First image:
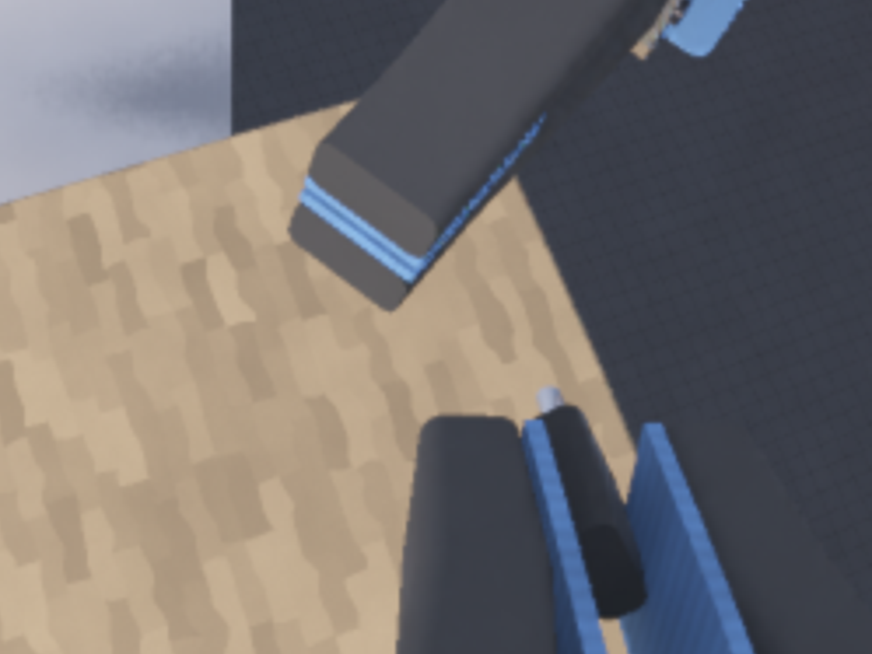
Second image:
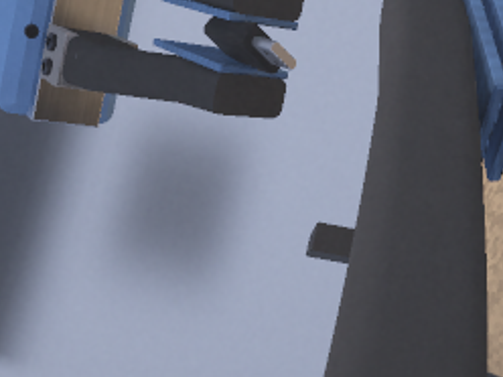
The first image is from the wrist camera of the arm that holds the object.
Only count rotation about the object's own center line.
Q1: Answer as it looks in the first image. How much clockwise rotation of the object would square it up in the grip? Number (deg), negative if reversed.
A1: 31
